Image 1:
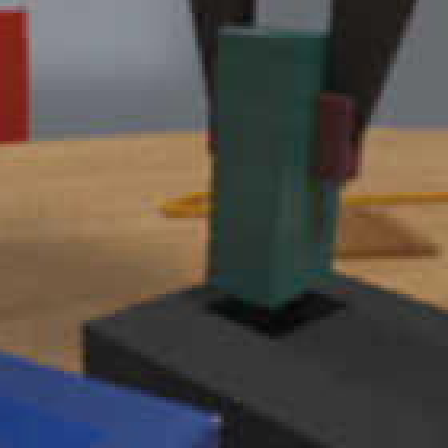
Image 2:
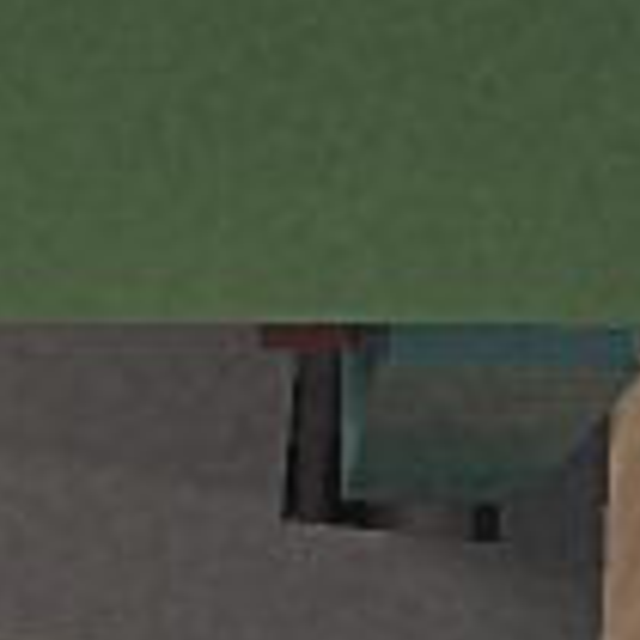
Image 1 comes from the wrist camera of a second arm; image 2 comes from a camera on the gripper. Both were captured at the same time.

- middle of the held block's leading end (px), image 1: (269, 285)
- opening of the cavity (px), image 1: (277, 306)
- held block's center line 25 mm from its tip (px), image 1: (279, 170)
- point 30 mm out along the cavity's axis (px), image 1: (288, 167)
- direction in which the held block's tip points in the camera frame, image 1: [-0.04, 0.90, 0.43]
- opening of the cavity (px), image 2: (399, 393)
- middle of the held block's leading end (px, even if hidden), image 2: (430, 382)
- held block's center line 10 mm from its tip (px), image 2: (440, 356)
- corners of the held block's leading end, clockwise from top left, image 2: (350, 273), (507, 273), (513, 496), (350, 494)
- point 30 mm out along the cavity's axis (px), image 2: (434, 308)
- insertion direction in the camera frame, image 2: [0.10, 0.24, 0.97]
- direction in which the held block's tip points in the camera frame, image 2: [0.11, 0.24, 0.96]
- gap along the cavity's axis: 4 mm
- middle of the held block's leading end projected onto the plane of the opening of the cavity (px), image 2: (425, 392)
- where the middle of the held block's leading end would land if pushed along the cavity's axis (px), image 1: (268, 303)

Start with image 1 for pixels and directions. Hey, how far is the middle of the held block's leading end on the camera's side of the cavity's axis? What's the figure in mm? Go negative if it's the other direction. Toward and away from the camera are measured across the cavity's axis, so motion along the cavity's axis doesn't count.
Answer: -1

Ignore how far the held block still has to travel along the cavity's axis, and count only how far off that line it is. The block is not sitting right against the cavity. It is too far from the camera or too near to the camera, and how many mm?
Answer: Too far from the camera, by 1 mm.

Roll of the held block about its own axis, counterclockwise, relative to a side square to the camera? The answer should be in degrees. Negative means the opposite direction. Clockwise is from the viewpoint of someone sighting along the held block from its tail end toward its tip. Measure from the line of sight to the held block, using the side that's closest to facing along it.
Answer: -33

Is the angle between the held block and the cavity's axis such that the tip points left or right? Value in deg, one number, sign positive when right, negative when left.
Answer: -1

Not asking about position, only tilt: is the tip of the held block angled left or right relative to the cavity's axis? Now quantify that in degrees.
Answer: 1° left

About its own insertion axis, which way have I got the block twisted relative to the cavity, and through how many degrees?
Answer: Counterclockwise, through 5 degrees.

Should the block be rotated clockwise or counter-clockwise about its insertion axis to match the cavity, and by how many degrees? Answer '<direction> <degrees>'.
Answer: clockwise 5
